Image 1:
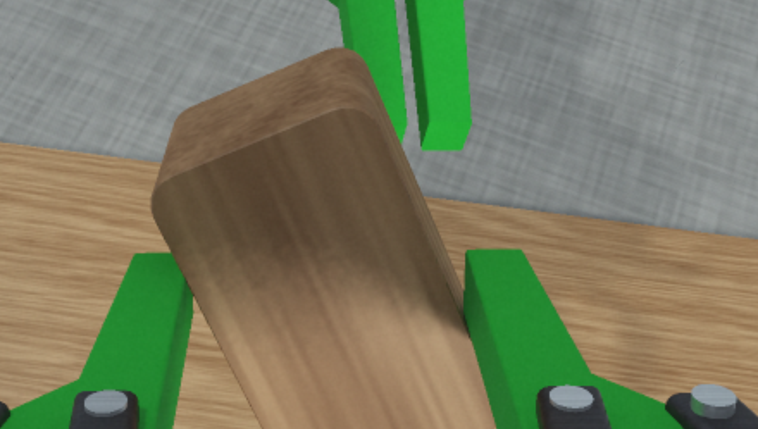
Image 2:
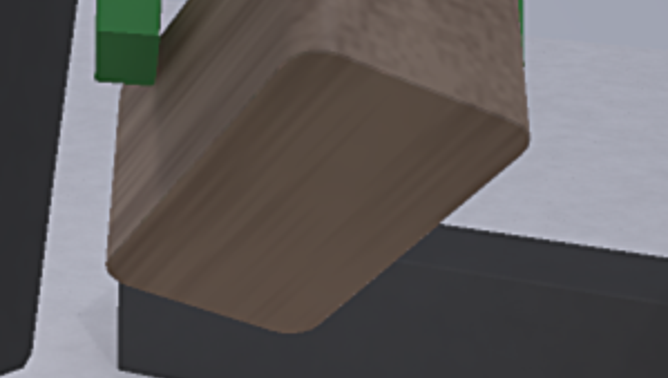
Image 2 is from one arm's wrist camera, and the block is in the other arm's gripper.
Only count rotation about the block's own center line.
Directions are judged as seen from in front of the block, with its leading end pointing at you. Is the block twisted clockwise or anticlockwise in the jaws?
Clockwise
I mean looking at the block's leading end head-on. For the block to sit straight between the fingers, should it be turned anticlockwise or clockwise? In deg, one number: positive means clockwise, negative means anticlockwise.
-22.8
